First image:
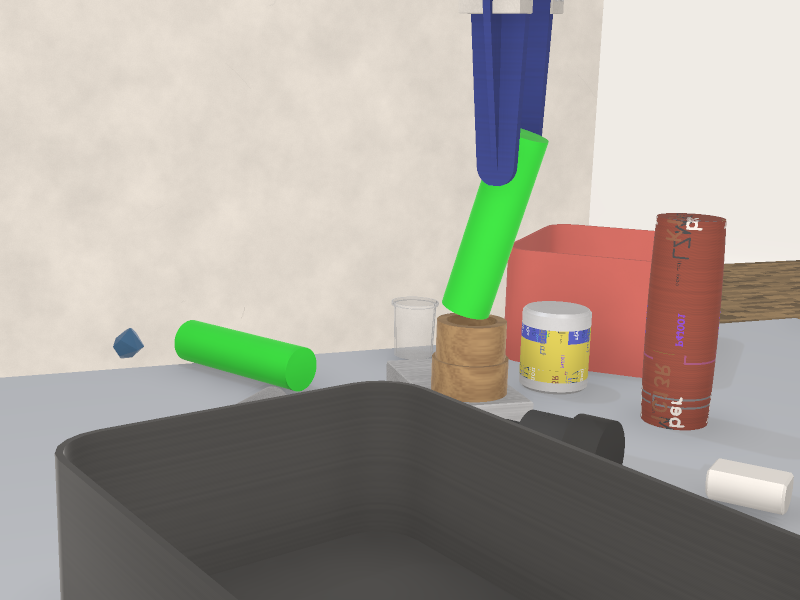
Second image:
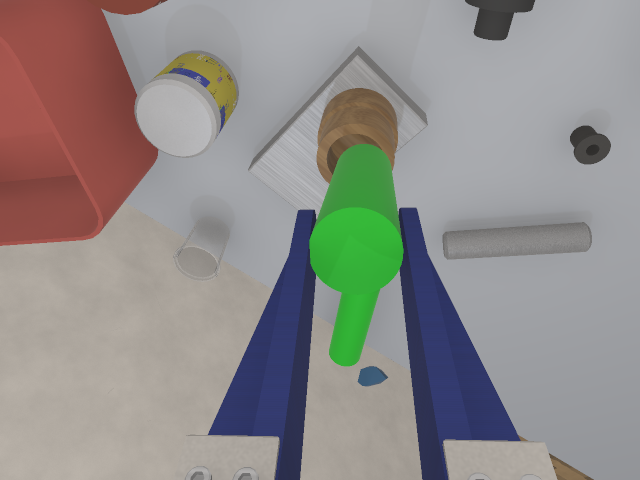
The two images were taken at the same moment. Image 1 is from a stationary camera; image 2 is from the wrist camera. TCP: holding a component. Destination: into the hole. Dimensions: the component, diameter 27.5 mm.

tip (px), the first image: (465,308)
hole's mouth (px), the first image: (472,320)
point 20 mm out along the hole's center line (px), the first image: (473,285)
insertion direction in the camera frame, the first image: [-0.03, 0.98, 0.21]
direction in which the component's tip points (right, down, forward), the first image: [-0.28, 0.90, 0.34]
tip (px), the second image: (363,171)
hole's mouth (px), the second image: (355,160)
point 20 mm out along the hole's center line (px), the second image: (353,181)
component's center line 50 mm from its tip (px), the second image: (360,201)
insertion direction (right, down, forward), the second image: [0.11, -0.62, 0.78]
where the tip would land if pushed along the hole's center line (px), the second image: (364,164)
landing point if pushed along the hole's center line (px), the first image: (464,320)

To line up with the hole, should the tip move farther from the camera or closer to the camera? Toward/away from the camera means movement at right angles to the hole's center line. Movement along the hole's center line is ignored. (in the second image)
closer

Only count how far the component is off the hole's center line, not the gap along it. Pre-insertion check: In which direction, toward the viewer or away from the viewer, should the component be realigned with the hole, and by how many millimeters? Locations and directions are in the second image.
Toward the viewer, 2.0 mm

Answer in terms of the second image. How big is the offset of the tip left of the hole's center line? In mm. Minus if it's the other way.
-4.6

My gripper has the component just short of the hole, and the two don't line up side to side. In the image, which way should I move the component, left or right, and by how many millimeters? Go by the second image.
Left, 4.6 mm

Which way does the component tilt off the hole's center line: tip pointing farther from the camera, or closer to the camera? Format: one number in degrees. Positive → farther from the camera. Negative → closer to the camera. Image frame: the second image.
17

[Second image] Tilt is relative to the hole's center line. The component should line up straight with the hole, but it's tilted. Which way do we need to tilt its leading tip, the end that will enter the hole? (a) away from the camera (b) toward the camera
b

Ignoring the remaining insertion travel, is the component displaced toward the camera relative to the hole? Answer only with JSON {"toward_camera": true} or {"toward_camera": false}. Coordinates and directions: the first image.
{"toward_camera": true}

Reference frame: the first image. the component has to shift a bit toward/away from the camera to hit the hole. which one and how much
away, 3.1 mm
